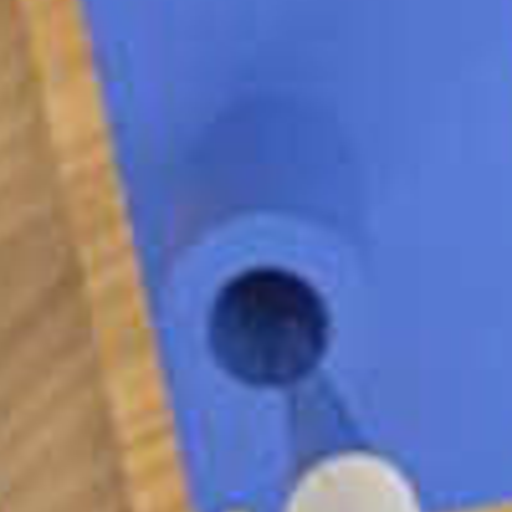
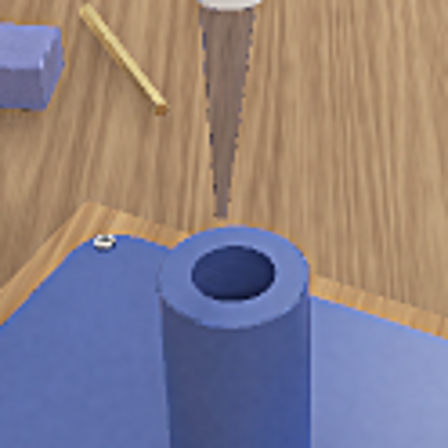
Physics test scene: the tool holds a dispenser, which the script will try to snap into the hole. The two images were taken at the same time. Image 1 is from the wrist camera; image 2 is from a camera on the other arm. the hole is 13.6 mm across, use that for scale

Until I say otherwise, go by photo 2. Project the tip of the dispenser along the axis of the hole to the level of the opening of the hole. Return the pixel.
(222, 256)
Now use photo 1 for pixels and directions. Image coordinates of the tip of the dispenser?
(286, 326)
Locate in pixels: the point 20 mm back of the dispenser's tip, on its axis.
(315, 415)
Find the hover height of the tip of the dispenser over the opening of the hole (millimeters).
8.4
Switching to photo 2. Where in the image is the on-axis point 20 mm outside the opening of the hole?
(229, 174)
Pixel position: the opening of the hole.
(233, 273)
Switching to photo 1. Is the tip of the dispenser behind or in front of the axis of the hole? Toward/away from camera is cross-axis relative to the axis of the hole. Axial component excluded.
in front
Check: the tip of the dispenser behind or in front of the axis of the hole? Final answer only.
in front
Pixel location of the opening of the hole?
(268, 328)
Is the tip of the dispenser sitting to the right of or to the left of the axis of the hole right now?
right
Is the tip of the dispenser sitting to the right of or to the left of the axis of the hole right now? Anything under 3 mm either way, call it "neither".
neither
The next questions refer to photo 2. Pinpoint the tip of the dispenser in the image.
(221, 216)
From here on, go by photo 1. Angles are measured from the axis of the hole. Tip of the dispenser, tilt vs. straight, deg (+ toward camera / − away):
-2°
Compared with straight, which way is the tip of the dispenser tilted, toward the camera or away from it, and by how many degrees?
Away from the camera, 2°
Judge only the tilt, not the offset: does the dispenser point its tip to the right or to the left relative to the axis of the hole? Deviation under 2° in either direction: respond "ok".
left
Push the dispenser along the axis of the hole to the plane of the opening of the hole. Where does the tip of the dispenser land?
(286, 291)
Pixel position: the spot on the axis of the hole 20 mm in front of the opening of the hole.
(266, 421)
